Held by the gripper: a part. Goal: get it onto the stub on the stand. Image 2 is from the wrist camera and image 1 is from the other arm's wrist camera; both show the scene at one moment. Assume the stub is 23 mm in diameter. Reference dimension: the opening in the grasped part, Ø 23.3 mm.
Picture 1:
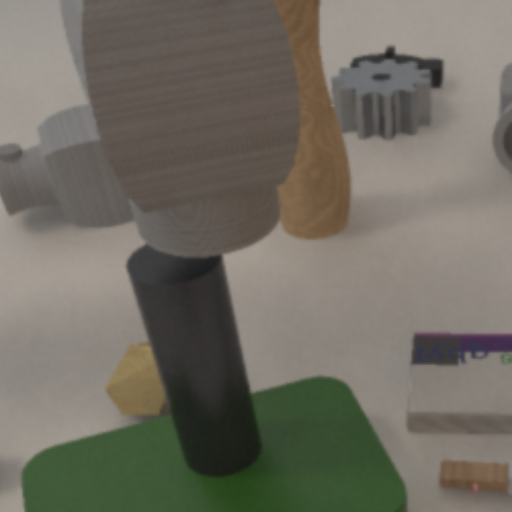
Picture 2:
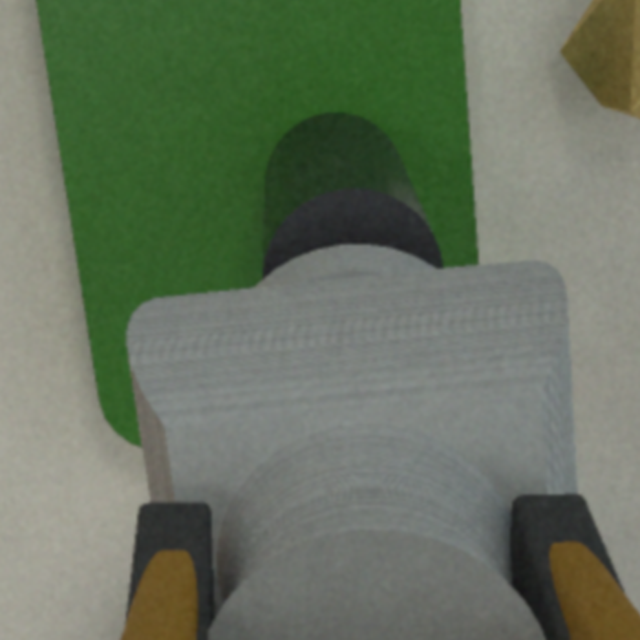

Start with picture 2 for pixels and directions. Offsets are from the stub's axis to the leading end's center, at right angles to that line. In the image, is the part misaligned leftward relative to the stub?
Yes

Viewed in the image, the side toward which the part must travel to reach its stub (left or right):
Right

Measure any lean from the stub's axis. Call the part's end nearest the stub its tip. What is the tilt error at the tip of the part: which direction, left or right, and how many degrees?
Right, 2°

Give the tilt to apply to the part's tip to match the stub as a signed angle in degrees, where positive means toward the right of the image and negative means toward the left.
-2°

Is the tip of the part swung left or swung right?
It's swung right.

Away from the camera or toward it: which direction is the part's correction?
Toward the camera.
